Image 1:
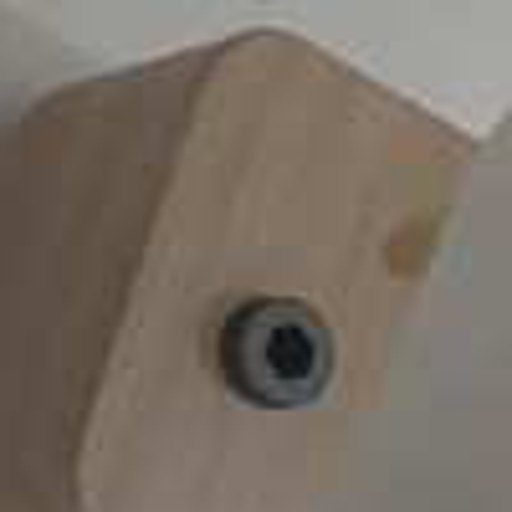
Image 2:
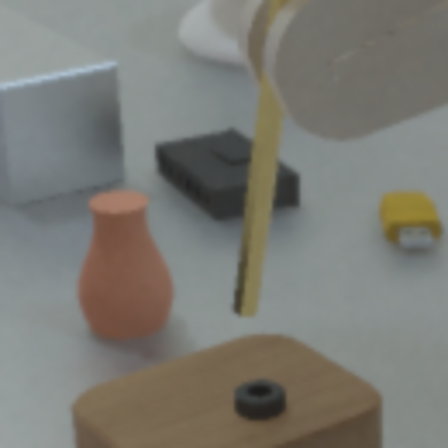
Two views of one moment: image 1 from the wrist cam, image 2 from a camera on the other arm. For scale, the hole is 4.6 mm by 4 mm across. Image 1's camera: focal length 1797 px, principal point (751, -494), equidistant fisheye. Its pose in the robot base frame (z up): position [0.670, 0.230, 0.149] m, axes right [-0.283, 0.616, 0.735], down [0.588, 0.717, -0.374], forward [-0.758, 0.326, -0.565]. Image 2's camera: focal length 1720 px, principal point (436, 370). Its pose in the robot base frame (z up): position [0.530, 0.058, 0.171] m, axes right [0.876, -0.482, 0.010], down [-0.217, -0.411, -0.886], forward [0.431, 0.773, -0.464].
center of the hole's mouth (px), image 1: (290, 352)
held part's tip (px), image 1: (406, 254)
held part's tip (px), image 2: (245, 311)
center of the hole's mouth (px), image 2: (259, 390)
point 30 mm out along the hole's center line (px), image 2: (252, 223)
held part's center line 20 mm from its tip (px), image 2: (258, 205)
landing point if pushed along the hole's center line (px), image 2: (249, 408)
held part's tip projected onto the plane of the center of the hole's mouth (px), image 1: (263, 271)
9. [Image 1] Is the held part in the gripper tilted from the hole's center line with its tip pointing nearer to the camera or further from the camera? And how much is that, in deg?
Unclear from this view: probably between 4.0° nearer and 33.0° further. I'd look again from closer, or from another side.
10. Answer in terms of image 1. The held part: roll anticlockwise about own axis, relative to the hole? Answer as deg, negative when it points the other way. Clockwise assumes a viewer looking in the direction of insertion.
-24.0
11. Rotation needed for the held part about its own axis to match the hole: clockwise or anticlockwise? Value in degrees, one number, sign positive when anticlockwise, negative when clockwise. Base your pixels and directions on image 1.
24.0
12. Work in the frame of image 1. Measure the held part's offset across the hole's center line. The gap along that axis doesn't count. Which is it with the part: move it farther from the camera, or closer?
Move it farther from the camera, 1.6 mm.
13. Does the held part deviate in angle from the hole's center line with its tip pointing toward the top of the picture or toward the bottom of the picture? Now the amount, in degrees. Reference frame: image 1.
Unclear from this view: probably between 13.0° up and 22.0° down. I'd look again from closer, or from another side.
